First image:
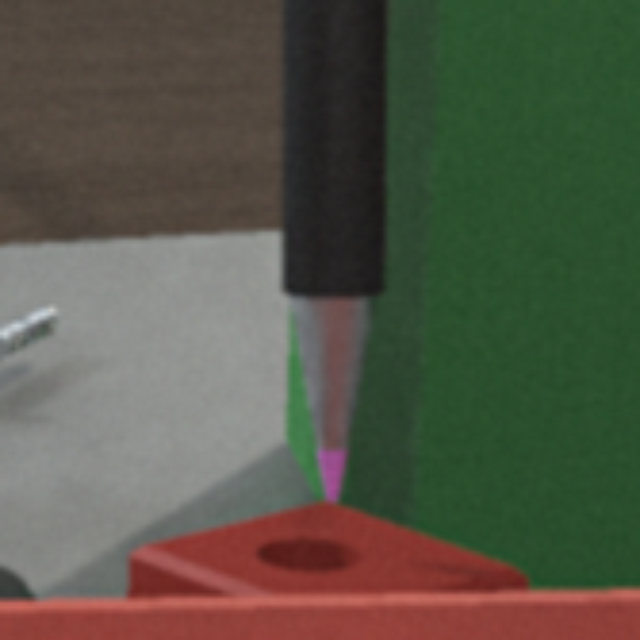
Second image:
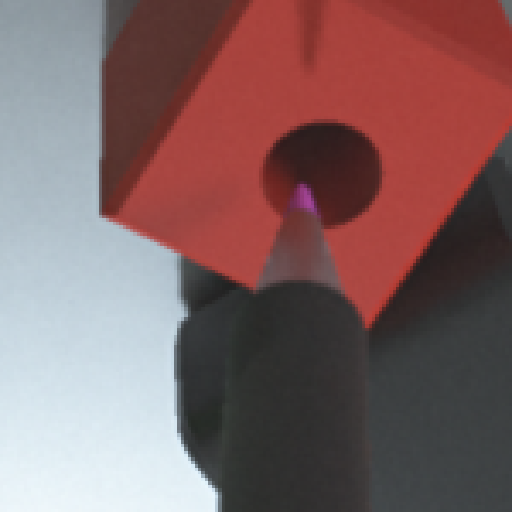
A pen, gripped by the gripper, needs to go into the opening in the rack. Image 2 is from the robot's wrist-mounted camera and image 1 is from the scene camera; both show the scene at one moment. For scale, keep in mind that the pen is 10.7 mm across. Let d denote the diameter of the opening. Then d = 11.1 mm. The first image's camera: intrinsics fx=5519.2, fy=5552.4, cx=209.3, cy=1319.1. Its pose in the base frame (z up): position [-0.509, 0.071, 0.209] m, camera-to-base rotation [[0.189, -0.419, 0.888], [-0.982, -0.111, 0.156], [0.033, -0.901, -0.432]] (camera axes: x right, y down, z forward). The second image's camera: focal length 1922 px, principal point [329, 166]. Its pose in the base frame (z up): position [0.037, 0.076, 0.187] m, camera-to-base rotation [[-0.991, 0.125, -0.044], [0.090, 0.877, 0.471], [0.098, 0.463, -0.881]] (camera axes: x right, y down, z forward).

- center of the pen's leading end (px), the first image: [332, 500]
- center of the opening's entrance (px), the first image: [310, 555]
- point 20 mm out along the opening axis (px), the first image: [318, 364]
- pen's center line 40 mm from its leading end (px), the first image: [334, 102]
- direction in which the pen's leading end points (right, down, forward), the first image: [0.00, 0.94, 0.33]
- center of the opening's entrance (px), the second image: [322, 175]
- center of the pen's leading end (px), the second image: [301, 190]
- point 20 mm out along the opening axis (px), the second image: [345, 291]
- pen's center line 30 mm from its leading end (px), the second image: [296, 406]
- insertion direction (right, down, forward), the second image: [-0.10, -0.46, 0.88]
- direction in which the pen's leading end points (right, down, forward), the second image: [0.00, -0.52, 0.85]
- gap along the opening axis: 0.53 cm
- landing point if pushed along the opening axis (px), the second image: [296, 161]
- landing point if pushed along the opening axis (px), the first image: [330, 550]
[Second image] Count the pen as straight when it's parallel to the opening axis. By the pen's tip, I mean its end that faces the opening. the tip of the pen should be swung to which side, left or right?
left
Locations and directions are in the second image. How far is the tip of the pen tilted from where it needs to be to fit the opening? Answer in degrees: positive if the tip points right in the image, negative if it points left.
+6°
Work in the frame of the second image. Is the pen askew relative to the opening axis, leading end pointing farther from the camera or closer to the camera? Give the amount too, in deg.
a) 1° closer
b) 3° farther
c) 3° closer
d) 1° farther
c
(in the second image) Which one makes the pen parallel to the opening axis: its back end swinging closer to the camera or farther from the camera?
closer
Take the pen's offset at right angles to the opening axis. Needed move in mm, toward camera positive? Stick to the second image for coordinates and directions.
-1.9 mm
